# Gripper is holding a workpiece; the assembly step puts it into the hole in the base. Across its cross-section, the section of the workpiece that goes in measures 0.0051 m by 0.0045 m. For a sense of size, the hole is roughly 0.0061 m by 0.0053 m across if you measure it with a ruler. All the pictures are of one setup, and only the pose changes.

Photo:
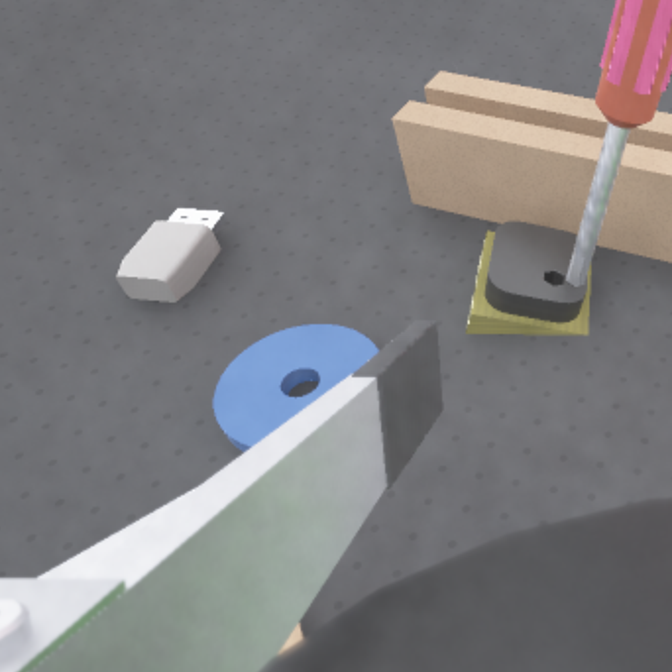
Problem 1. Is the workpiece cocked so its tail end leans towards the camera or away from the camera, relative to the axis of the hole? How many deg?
away, 4°
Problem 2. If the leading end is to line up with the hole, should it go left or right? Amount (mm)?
left, 5.4 mm
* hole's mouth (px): (554, 277)
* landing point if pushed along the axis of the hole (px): (574, 282)

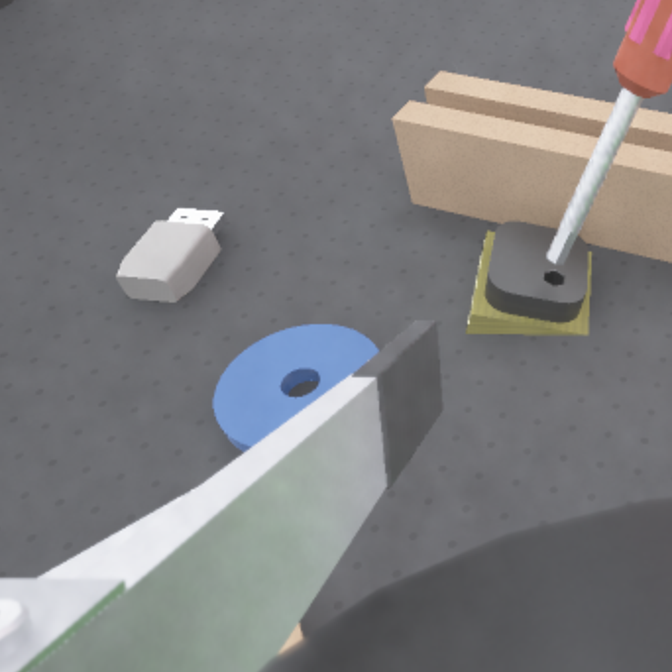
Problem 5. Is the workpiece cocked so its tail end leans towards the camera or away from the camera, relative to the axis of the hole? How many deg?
away, 13°
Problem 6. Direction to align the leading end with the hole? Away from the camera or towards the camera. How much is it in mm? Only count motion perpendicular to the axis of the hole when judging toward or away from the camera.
away, 1.1 mm
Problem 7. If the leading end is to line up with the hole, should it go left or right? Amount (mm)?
right, 1.1 mm
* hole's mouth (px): (554, 277)
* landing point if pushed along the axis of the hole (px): (549, 279)

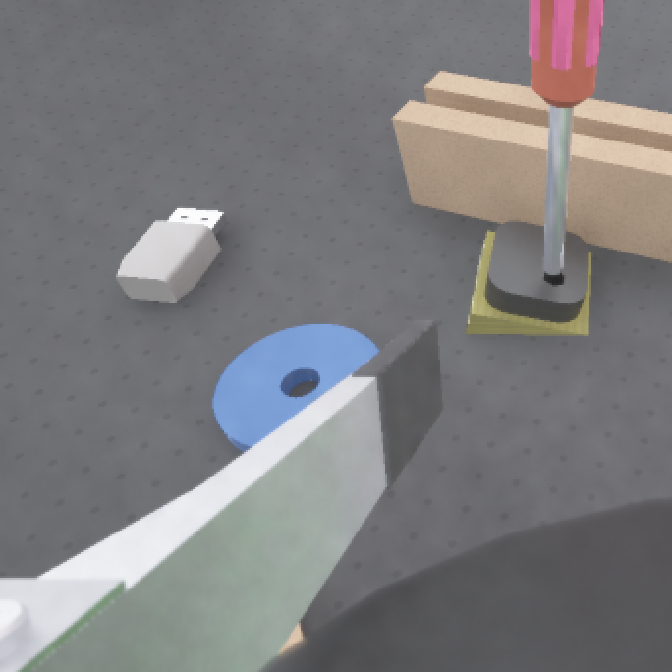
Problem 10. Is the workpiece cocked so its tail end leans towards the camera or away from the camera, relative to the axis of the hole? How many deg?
away, 1°
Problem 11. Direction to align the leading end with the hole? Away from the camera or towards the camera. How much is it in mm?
away, 1.4 mm
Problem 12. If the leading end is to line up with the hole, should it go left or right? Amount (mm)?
right, 0.9 mm
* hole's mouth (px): (554, 277)
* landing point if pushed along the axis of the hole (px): (550, 280)

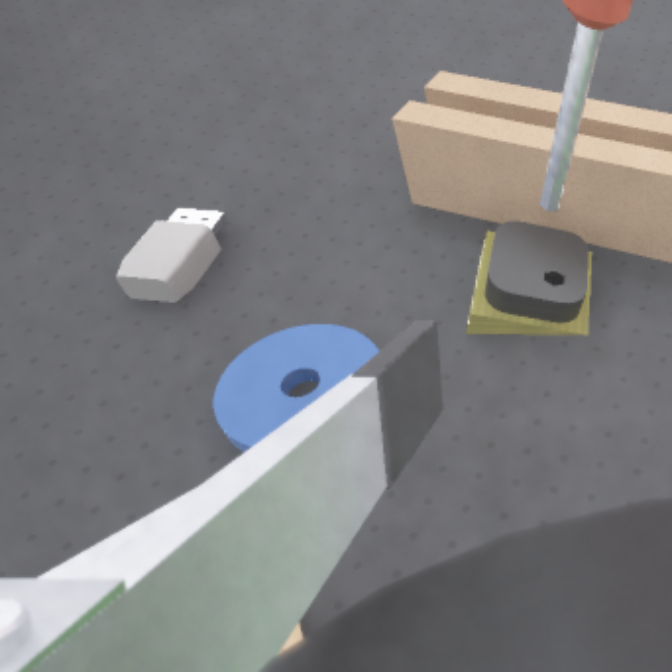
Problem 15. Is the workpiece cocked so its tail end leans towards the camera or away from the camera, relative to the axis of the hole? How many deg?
towards, 1°
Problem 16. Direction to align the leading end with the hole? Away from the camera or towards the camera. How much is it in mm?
towards, 2.1 mm
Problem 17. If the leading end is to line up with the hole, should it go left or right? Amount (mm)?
right, 5.6 mm
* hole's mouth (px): (554, 277)
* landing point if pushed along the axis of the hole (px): (535, 267)

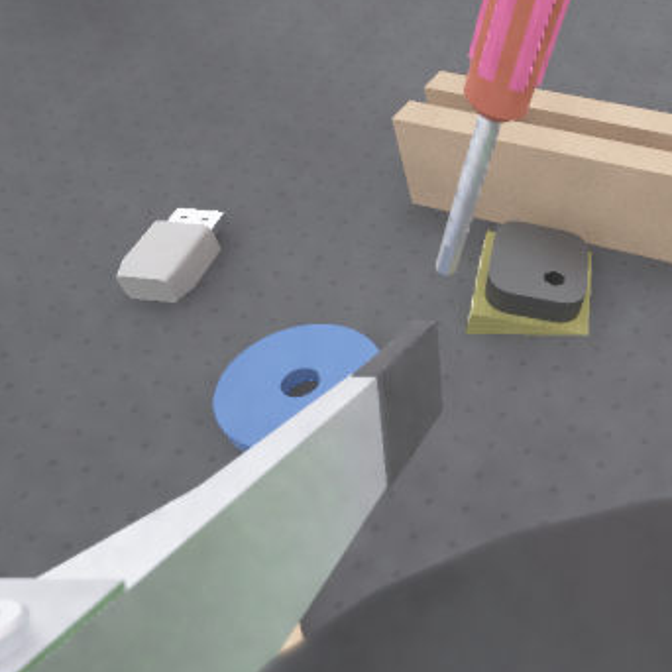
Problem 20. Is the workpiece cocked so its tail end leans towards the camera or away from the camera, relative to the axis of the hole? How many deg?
0°
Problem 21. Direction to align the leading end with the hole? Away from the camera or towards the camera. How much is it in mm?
away, 5.7 mm
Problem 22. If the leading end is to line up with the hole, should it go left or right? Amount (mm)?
right, 27.6 mm
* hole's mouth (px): (554, 277)
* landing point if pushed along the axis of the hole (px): (444, 270)

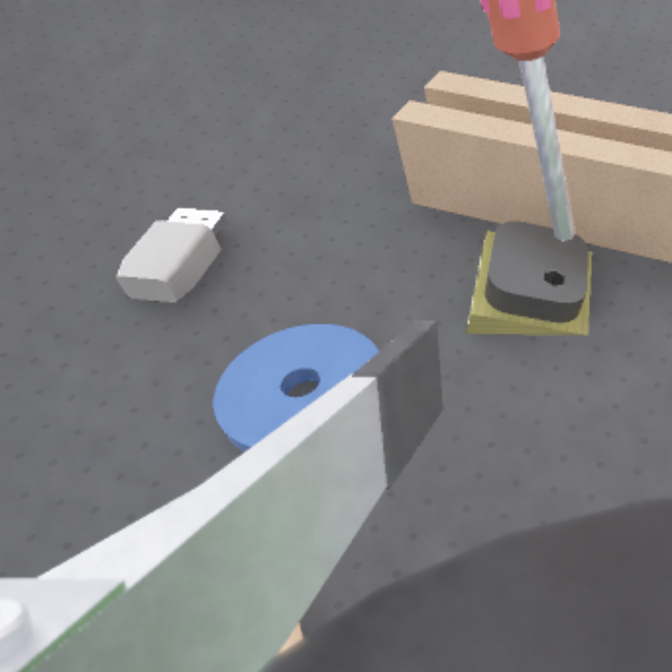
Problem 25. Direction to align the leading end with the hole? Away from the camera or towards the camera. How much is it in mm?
towards, 0.1 mm
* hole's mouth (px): (554, 277)
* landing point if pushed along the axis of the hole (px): (554, 277)

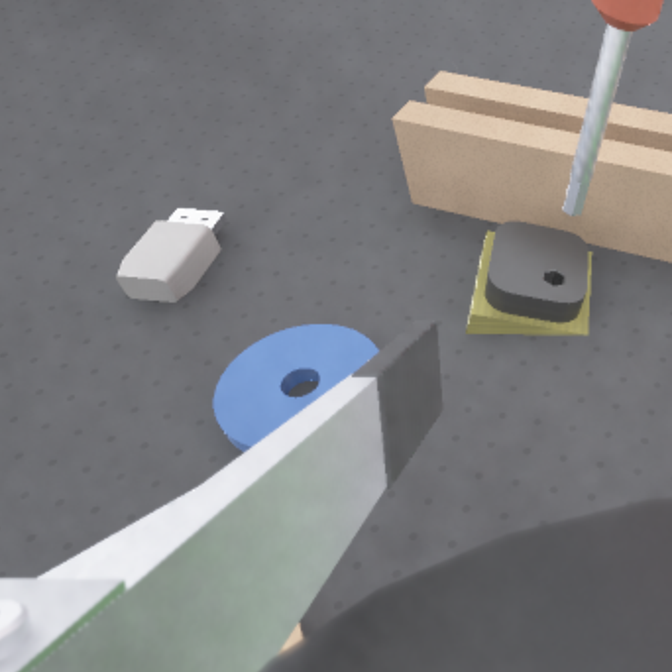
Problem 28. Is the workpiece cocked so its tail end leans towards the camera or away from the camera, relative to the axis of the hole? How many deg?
0°
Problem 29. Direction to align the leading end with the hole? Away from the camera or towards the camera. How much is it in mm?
0.0 mm
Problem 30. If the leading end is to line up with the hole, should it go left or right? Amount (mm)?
0.0 mm
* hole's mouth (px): (554, 277)
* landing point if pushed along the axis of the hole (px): (554, 277)

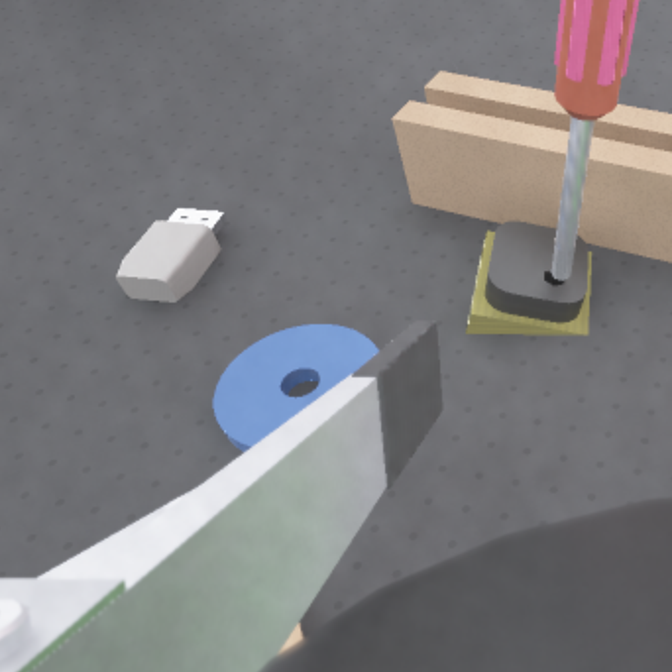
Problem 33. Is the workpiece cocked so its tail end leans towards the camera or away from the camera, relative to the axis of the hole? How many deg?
away, 1°
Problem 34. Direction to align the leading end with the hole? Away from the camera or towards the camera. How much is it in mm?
away, 0.4 mm
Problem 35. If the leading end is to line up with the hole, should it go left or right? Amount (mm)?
left, 1.4 mm
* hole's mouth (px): (554, 277)
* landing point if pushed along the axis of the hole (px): (559, 280)
